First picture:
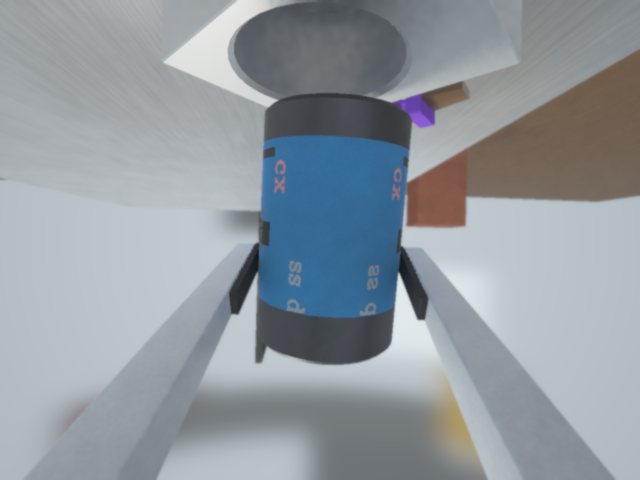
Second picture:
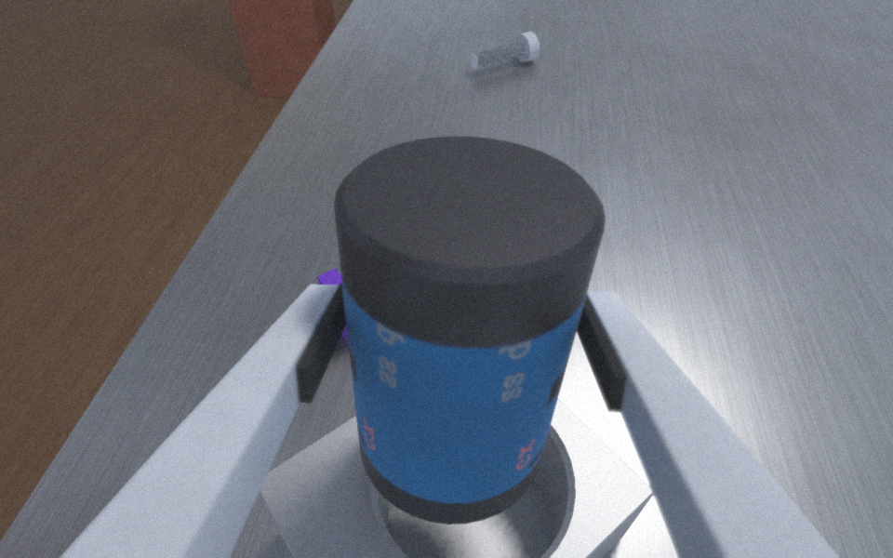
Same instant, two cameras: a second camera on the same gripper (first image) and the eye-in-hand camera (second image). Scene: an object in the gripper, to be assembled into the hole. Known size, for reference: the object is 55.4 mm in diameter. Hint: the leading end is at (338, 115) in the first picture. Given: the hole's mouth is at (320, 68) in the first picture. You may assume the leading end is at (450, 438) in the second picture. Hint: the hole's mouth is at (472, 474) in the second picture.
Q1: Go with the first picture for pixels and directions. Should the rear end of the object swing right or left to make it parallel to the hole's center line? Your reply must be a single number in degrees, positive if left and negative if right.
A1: -2.2
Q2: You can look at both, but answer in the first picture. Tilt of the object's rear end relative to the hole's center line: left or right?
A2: left
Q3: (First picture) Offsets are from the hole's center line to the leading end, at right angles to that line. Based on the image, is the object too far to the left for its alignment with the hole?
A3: No
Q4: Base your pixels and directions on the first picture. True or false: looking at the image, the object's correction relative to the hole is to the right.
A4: False
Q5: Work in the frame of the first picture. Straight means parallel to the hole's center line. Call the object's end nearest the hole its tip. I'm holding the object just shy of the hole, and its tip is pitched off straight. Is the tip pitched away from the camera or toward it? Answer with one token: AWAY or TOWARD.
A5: TOWARD
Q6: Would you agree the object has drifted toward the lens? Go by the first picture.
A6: No
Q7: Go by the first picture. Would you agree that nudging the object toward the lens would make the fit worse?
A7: No
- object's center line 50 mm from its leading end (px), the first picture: (329, 244)
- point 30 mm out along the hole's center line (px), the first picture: (317, 149)
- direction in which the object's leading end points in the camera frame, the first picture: [0.06, -0.99, -0.12]
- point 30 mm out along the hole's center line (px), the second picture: (475, 430)
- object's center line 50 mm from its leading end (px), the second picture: (459, 322)
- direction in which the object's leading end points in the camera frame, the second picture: [-0.04, 0.77, 0.64]
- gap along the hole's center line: 0.0154 m
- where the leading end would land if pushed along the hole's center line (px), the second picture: (450, 460)
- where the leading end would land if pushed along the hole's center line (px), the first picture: (339, 75)
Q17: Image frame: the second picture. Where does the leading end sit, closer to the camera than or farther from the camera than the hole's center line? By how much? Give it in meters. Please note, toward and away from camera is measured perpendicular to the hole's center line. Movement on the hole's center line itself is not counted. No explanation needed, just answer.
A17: farther, 0.0044 m
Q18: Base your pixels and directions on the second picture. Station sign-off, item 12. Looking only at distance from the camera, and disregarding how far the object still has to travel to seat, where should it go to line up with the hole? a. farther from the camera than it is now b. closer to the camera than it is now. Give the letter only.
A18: b
